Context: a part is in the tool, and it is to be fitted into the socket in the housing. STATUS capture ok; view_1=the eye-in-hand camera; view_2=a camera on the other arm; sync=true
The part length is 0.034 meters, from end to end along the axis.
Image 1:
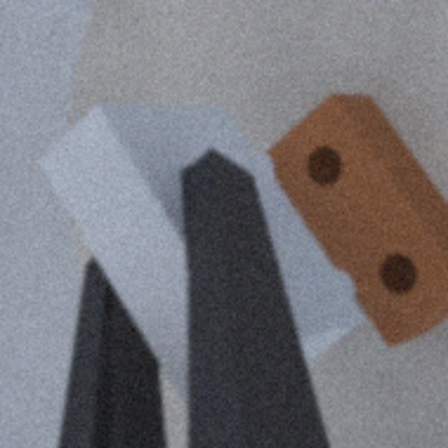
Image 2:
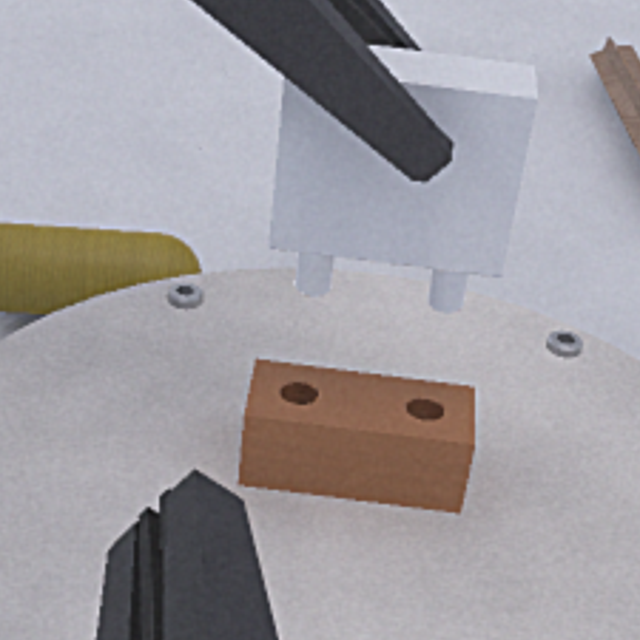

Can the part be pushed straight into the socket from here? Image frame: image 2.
Yes. It's lined up and straight, so slide it straight in.

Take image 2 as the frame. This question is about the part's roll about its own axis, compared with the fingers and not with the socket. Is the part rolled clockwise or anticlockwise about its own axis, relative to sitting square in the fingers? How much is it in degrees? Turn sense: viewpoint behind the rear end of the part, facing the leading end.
0.0 degrees
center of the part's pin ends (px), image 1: [298, 228]
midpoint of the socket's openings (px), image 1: [359, 219]
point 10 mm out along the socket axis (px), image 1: [326, 224]
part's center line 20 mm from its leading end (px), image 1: [212, 241]
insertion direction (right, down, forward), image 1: [0.49, -0.01, 0.87]
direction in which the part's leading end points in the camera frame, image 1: [0.49, -0.01, 0.87]
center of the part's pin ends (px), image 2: [378, 298]
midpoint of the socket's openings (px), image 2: [362, 400]
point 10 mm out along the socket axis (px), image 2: [370, 342]
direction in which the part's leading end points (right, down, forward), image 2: [-0.10, 0.79, 0.60]
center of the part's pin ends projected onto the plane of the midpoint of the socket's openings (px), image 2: [363, 399]
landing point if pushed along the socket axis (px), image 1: [358, 219]
